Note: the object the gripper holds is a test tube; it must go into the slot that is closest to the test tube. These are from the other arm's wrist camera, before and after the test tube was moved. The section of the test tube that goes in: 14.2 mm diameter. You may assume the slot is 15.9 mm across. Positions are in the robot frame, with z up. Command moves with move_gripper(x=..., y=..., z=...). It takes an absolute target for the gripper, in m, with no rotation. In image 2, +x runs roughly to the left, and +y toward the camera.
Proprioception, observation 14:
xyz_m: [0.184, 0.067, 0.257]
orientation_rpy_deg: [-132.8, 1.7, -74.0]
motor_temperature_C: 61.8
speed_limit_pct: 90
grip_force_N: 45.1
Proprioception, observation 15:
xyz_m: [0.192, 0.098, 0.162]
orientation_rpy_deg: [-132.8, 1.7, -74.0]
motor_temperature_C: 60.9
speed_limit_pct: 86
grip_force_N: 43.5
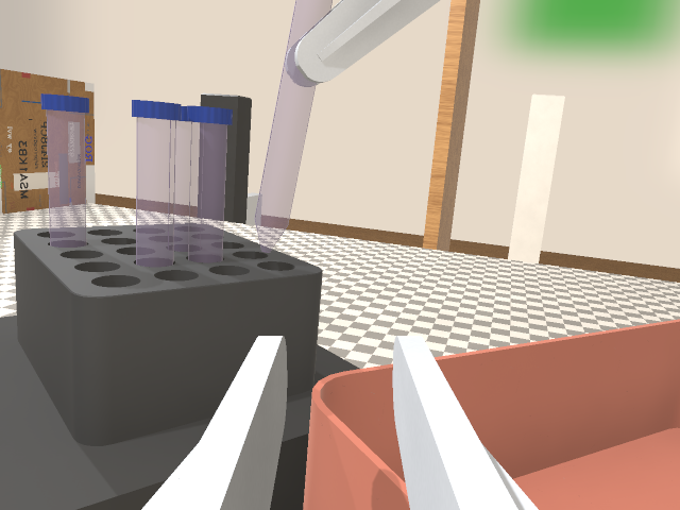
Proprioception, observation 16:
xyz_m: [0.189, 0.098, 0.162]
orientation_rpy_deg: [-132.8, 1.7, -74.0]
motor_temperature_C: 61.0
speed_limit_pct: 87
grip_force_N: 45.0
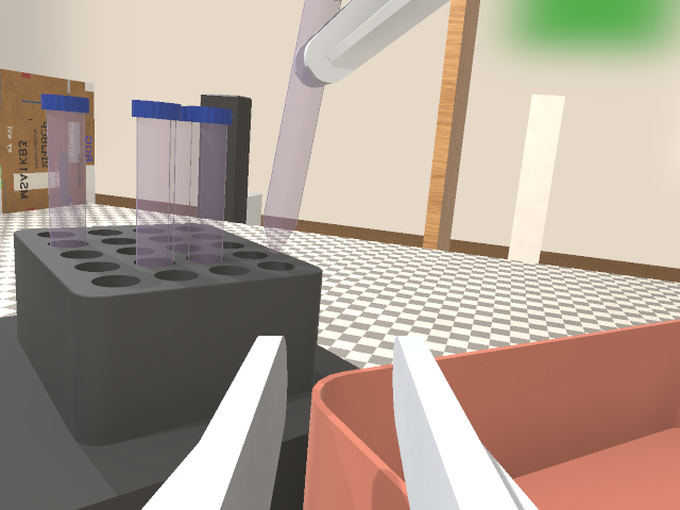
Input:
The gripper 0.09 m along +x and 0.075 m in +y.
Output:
move_gripper(x=0.279, y=0.173, z=0.162)
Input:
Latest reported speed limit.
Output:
87%
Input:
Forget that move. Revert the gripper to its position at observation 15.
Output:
move_gripper(x=0.192, y=0.098, z=0.162)
